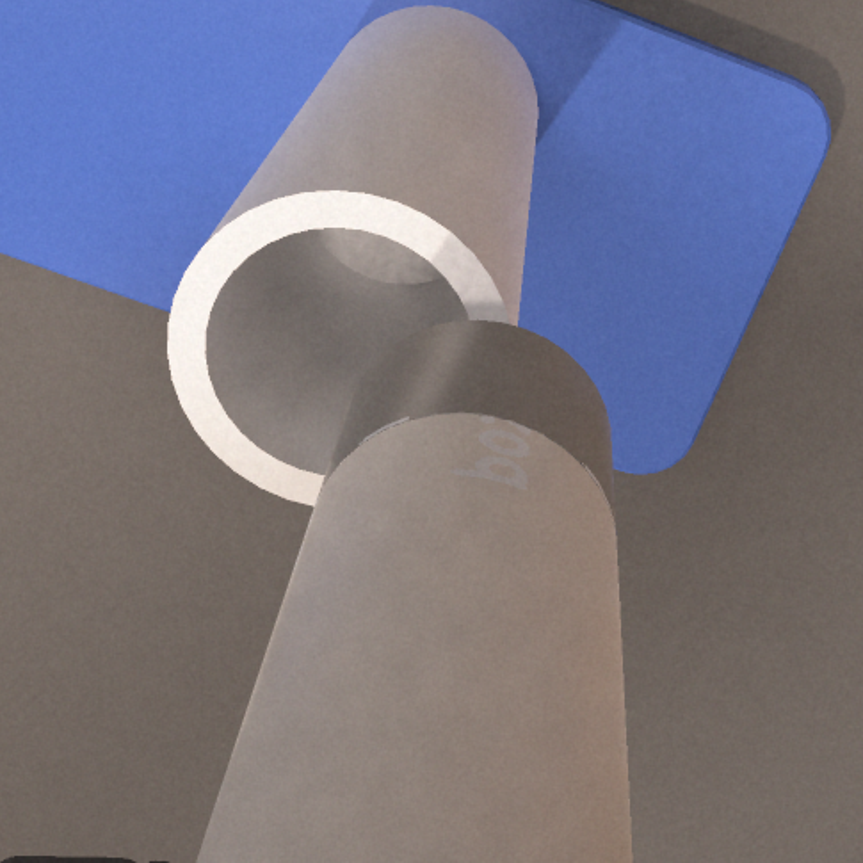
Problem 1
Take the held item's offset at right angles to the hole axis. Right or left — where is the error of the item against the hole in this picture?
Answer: Right

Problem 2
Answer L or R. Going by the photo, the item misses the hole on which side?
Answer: R

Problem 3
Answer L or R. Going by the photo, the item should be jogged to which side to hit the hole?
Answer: L

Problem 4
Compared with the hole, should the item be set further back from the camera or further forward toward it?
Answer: Further forward

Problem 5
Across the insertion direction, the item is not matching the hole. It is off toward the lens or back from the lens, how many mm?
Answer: Back from the lens, 2.1 mm.

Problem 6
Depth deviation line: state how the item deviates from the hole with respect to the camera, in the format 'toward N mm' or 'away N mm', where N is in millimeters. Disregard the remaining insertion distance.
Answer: away 2.1 mm
